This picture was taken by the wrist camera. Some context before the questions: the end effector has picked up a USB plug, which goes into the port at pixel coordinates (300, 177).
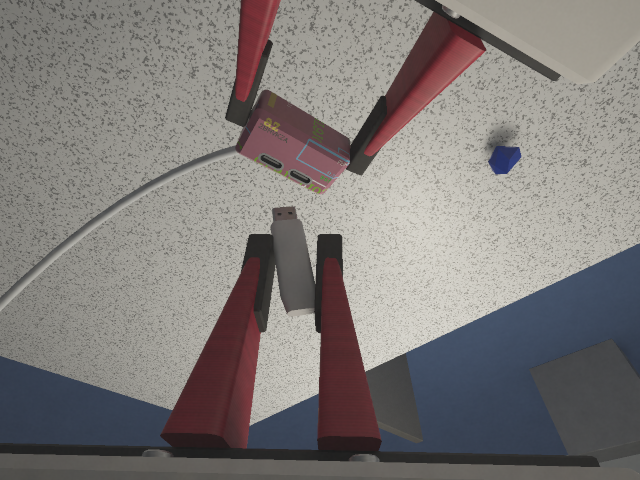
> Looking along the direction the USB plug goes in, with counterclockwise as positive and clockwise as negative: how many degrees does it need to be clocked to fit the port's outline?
-27°
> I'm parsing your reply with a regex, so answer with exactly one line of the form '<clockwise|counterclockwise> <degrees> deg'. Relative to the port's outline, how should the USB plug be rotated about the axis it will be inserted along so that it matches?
clockwise 27 deg
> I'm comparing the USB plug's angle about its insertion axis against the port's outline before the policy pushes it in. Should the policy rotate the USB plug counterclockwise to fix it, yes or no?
No.
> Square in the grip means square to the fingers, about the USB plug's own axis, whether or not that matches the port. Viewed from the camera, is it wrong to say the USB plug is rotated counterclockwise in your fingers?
Yes
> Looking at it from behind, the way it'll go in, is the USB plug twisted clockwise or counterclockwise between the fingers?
clockwise
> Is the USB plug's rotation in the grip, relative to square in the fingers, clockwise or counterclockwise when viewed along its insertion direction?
Clockwise
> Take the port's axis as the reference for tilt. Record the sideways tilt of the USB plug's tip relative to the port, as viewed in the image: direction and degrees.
Left, 16°
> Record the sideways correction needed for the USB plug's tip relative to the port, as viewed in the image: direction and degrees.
Right, 16°
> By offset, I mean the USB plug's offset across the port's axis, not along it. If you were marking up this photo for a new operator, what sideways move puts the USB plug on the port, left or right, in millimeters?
Right, 4 mm
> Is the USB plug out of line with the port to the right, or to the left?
left
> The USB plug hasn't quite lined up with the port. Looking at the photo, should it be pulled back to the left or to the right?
It should be pulled back to the right.
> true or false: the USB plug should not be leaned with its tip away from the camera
false
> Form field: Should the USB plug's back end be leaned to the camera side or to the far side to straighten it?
The back end should be leaned 2° to the camera side.
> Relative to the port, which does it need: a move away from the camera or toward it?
away
